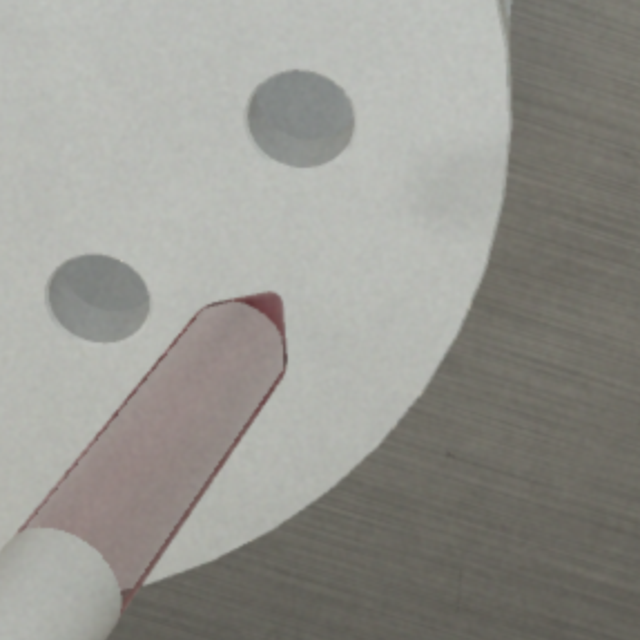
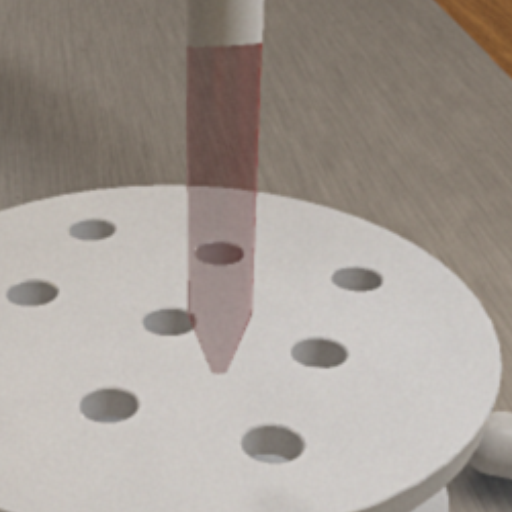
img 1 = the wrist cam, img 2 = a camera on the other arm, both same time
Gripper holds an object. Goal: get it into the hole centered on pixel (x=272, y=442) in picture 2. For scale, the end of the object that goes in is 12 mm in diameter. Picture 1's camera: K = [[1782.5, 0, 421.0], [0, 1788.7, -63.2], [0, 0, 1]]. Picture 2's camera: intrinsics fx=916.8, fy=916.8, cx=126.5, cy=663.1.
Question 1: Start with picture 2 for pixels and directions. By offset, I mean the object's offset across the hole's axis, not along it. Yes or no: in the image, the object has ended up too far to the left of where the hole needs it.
Yes

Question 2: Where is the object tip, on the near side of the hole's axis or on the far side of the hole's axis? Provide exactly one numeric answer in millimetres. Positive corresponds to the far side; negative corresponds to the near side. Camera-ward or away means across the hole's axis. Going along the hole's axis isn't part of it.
-5.7

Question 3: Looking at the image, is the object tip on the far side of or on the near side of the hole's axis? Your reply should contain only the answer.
Near side

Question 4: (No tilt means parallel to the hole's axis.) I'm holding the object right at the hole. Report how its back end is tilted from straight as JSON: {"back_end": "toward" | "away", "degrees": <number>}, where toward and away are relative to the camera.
{"back_end": "away", "degrees": 13}

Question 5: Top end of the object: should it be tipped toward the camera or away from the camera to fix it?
toward

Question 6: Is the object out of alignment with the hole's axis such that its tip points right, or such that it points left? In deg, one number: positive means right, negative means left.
4

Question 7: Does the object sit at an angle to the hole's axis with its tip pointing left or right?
Right
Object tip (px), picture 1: (271, 302)
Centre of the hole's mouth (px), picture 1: (300, 122)
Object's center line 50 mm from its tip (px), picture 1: (71, 570)
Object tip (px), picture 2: (219, 371)
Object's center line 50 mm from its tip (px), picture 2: (223, 61)
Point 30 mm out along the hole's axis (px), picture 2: (290, 309)
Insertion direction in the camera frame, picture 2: [0.01, 0.64, 0.77]
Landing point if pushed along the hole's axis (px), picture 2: (212, 454)
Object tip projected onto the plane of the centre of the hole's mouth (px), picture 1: (291, 217)
